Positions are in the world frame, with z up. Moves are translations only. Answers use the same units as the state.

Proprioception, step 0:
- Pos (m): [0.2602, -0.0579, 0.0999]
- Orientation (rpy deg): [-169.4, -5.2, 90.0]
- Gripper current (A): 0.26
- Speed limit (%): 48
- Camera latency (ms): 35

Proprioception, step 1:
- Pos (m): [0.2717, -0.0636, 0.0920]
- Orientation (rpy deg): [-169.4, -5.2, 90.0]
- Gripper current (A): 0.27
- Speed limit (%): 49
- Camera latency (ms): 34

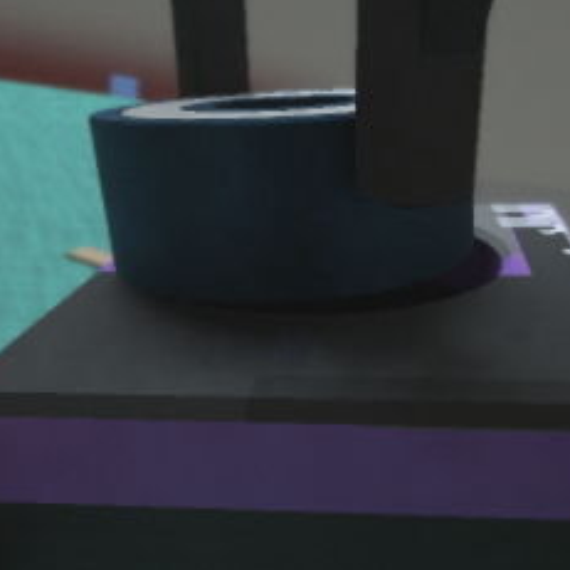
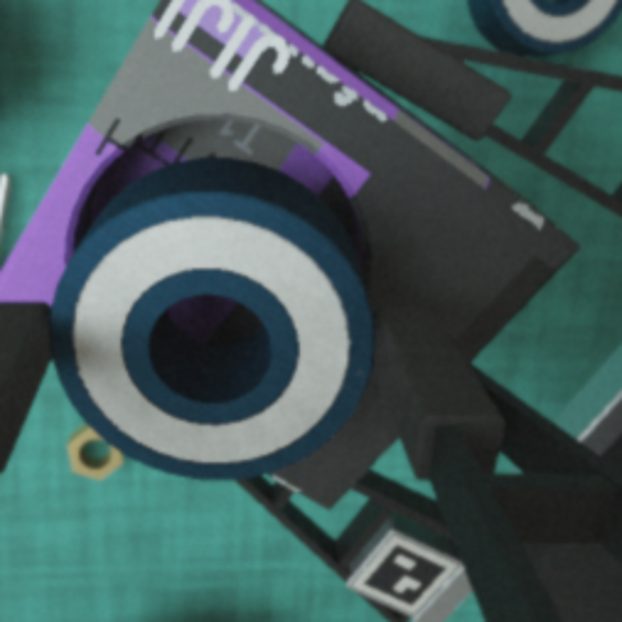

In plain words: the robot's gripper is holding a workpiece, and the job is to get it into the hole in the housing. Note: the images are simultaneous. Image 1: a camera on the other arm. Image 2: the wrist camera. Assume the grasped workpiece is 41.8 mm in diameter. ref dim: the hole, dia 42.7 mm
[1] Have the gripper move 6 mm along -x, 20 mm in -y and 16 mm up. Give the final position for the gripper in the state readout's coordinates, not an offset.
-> [0.2657, -0.0836, 0.1080]
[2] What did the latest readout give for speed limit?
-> 49%
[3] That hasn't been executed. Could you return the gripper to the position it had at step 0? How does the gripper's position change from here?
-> [-0.0115, 0.0057, 0.0079]
